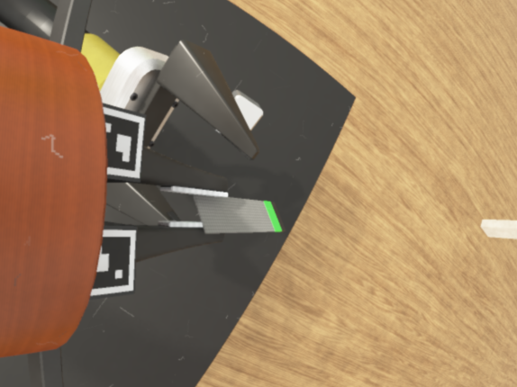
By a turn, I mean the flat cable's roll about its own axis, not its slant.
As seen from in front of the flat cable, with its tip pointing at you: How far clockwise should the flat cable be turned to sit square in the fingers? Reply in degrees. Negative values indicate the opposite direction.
-29

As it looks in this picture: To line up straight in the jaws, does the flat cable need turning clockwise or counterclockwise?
Clockwise

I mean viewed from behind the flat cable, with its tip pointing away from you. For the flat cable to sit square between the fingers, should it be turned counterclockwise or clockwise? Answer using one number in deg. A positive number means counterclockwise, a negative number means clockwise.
-29
